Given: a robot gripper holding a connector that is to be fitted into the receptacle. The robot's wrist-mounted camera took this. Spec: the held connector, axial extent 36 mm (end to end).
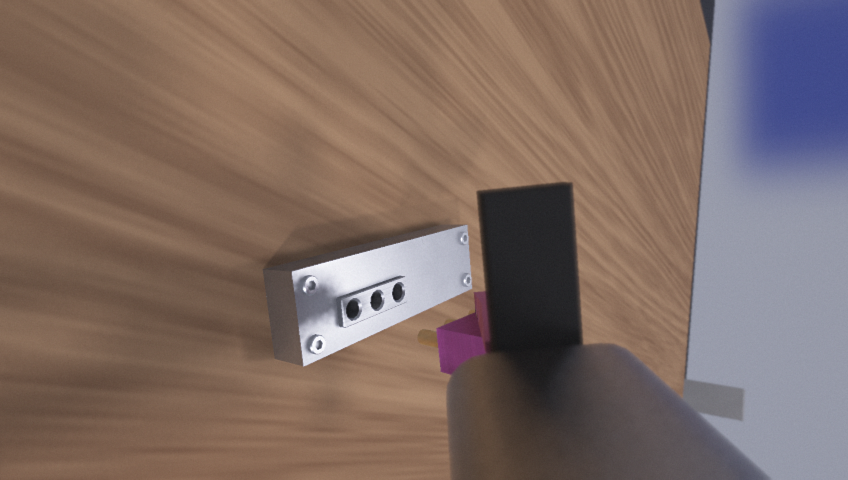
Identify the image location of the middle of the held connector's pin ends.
(448, 325)
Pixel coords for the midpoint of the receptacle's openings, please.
(377, 300)
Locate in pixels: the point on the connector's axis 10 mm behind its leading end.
(472, 330)
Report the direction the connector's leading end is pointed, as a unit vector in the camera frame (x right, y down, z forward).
[-0.70, -0.02, 0.71]
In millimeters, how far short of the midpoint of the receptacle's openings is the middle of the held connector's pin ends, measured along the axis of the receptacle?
29.7 mm
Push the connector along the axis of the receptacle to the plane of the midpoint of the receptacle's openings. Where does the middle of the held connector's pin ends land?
(381, 316)
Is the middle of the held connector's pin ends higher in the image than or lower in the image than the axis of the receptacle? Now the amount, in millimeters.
5.4 mm lower
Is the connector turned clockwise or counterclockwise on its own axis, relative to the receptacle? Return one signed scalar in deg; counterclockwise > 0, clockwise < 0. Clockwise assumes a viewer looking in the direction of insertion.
0
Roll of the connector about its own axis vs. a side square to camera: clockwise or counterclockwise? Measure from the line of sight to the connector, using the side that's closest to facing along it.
Counterclockwise
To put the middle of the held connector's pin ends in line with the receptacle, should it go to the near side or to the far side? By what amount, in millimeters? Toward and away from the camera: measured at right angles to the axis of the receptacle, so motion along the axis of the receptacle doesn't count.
3.1 mm to the near side
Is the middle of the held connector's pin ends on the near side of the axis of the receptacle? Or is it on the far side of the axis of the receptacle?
Far side
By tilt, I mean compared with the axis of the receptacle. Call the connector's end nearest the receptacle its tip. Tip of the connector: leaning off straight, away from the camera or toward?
Away
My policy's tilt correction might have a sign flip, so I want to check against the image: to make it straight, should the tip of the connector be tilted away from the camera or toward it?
The tip should be tilted toward the camera.
